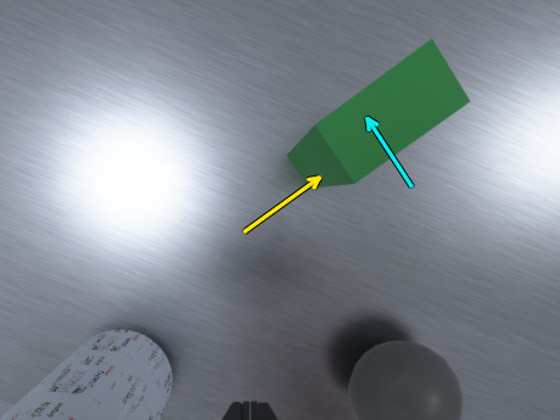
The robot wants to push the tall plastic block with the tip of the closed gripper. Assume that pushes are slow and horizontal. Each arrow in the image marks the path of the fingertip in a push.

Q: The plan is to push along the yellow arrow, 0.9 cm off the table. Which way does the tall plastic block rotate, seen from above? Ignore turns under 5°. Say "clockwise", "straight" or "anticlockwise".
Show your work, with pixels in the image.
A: The push goes from [245, 231] to [319, 177].
In the image, it goes mostly right.
The center of mass is at [352, 136]. Projected to the push's height, it's at [332, 147].
The push's line passes below the center of mass.
Pushing right, below the center of mass, turns it counterclockwise.
Answer: anticlockwise
